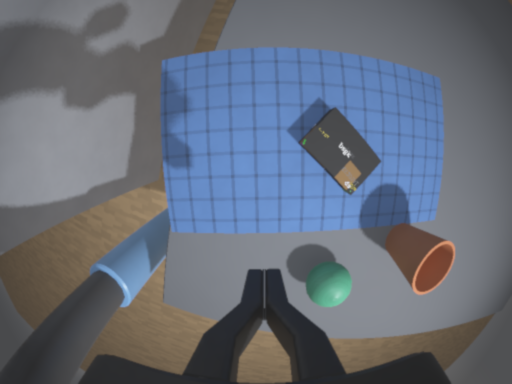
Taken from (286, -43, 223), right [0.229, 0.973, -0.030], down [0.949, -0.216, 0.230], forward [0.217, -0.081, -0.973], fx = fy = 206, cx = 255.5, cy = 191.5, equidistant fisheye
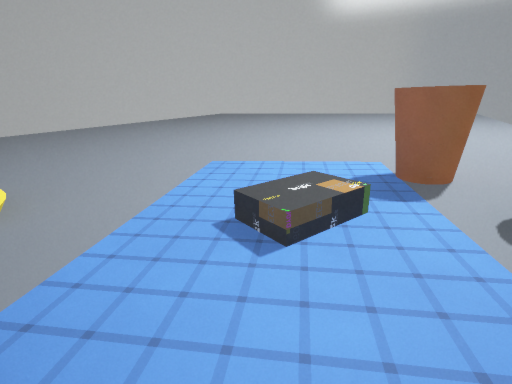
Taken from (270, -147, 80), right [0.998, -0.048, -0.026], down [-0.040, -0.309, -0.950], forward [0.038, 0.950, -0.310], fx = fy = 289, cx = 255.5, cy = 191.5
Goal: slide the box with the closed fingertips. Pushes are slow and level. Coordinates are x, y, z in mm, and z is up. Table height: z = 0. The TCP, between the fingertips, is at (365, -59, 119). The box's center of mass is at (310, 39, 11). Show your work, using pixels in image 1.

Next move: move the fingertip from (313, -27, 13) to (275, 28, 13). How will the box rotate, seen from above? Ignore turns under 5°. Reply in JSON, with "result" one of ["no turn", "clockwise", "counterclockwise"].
Center of mass: (341, 151)
Path: (283, 166) to (326, 121)
Looking along the push, its line passes 34 mm left of the center of mass.
Pushing on the left turns it clockwise.
Answer: {"result": "clockwise"}
